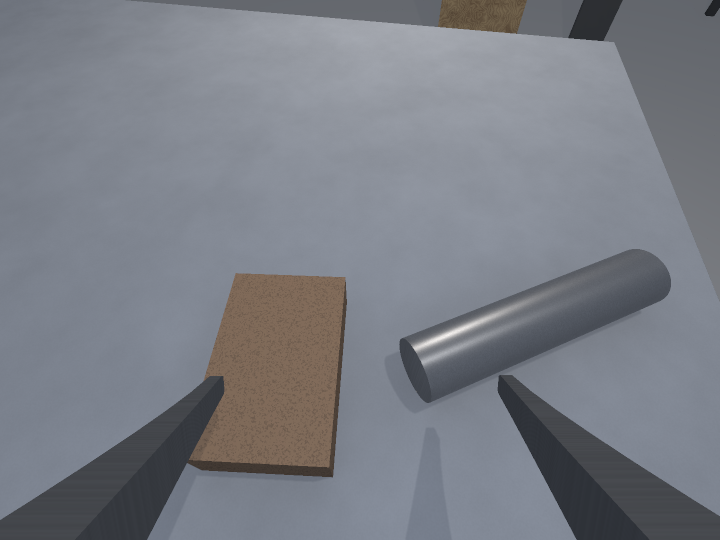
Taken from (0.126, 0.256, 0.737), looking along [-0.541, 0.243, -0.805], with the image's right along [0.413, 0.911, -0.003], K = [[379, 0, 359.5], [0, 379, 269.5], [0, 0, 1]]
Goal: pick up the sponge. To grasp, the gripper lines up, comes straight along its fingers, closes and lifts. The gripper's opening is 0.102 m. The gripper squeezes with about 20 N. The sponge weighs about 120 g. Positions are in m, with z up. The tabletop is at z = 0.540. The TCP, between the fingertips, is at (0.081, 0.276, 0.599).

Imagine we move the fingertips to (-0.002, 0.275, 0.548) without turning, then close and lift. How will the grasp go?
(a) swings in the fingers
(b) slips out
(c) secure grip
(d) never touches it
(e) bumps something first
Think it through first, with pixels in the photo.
Open fingertips: (217, 290) and (388, 289)
Their height above the table: 0.008 m
Way in: clear.
The fingers overlap it by 0.033 m from their tips.
Width at the pads: 0.063 m
Once gripped, the pads press on it head-on.
Weight: about 120 g
Center of mass: (279, 365)
The pads can hold that.
Answer: c
